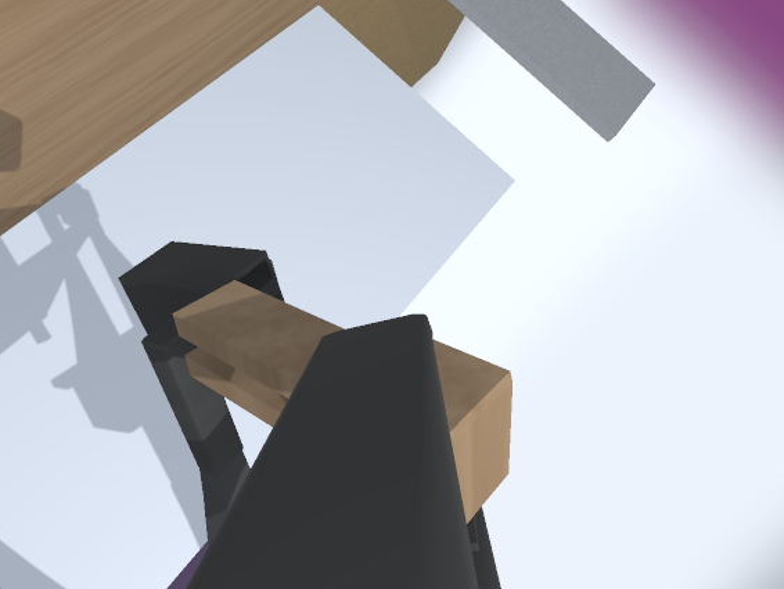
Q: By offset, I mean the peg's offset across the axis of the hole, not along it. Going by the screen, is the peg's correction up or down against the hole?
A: The correction is up on the screen.
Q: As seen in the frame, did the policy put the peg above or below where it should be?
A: Below
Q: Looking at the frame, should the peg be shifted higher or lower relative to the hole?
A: Higher
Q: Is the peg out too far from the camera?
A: No
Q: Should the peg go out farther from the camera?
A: Yes
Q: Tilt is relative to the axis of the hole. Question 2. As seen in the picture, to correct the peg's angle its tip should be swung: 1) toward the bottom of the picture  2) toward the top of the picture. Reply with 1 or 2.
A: 1
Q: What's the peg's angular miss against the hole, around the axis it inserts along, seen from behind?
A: 6 degrees clockwise
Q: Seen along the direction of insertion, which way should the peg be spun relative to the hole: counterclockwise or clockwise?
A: It should be spun counterclockwise.
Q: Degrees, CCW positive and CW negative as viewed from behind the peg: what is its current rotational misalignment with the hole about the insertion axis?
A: -6°
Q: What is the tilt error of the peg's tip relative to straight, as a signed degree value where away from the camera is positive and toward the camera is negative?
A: +2°
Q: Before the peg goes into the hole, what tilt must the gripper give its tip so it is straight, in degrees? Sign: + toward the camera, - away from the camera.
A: +2°
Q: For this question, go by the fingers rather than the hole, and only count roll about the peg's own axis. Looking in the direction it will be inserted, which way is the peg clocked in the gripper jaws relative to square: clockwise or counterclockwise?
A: Clockwise
